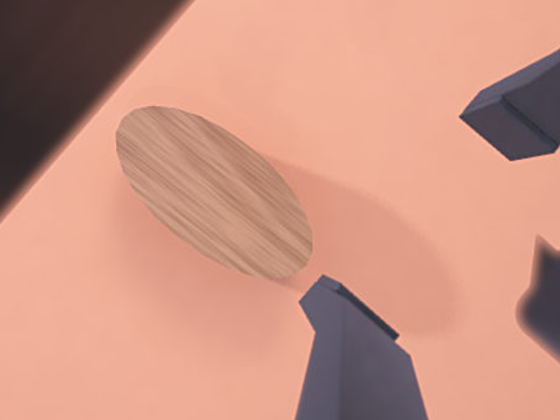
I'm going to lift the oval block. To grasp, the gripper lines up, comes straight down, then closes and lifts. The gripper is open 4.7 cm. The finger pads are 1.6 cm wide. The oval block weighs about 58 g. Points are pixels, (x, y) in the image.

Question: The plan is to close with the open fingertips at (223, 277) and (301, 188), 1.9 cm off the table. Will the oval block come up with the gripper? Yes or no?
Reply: Yes
